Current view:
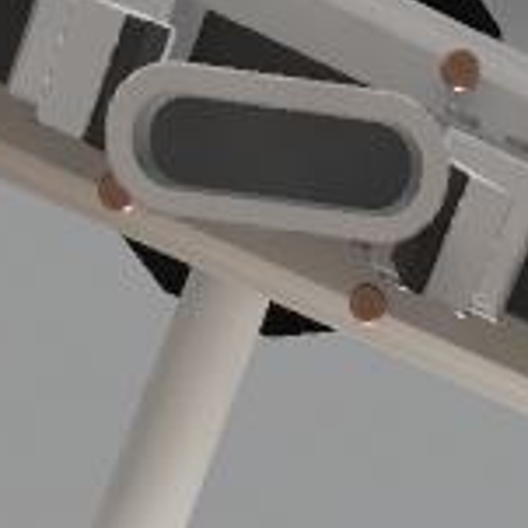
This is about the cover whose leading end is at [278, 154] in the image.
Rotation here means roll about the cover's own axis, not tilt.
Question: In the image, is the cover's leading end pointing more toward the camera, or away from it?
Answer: Toward

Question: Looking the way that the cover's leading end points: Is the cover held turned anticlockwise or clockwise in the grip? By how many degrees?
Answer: Clockwise, 17°

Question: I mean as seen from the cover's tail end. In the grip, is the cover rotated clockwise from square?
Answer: Yes

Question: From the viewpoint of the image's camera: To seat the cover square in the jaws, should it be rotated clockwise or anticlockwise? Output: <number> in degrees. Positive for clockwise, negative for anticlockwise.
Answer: 17
